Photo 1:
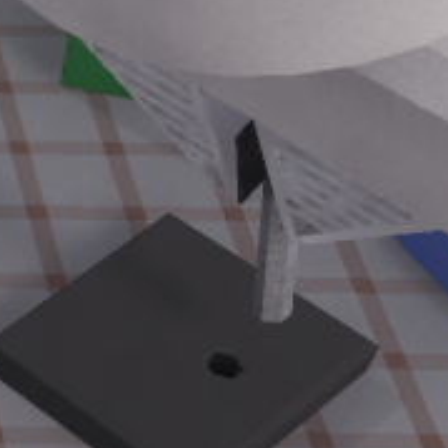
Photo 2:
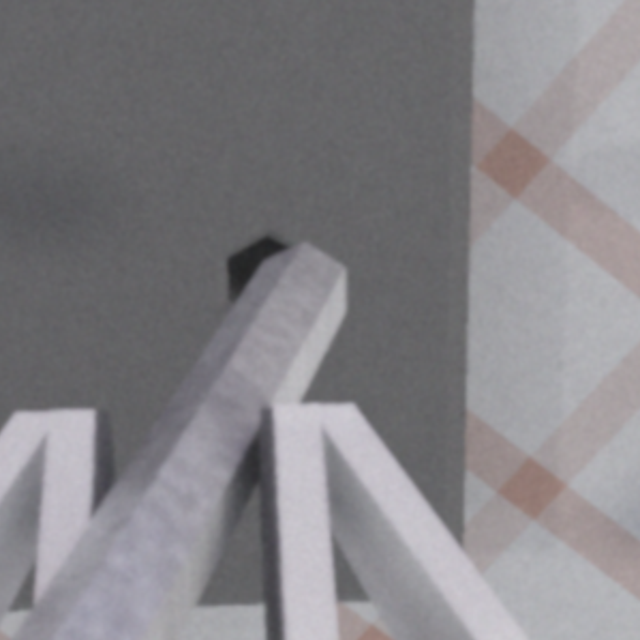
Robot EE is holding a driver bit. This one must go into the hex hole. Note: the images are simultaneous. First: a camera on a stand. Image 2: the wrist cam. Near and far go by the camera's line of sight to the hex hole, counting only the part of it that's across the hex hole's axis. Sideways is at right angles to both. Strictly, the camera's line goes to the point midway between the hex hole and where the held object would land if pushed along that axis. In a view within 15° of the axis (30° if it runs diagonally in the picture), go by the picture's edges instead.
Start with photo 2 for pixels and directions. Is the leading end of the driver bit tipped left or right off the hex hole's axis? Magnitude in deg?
16 degrees right
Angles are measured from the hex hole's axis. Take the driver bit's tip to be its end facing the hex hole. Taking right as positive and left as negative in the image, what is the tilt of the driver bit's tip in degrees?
16°
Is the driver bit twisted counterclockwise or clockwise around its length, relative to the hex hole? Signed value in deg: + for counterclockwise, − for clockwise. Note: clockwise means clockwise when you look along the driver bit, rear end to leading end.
0
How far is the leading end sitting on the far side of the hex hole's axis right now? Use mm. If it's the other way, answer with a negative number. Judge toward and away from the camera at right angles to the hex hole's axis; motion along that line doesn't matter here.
-4
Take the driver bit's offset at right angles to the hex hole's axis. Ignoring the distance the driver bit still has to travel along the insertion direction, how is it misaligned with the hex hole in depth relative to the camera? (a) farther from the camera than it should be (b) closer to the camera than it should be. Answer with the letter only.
b
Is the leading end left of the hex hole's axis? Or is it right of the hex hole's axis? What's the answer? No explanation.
Right
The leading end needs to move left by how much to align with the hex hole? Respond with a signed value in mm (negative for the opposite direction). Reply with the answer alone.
2
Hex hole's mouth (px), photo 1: [225, 362]
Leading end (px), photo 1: [271, 314]
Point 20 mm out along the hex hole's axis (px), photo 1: [264, 279]
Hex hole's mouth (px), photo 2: [267, 282]
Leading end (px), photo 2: [306, 284]
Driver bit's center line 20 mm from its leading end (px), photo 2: [215, 438]
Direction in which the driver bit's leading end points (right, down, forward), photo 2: [0.26, -0.29, 0.92]
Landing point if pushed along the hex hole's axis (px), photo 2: [296, 222]
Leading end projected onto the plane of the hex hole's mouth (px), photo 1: [250, 357]
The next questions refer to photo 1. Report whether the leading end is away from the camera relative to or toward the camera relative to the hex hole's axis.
Away
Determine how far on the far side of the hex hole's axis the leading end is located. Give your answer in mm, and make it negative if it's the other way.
3
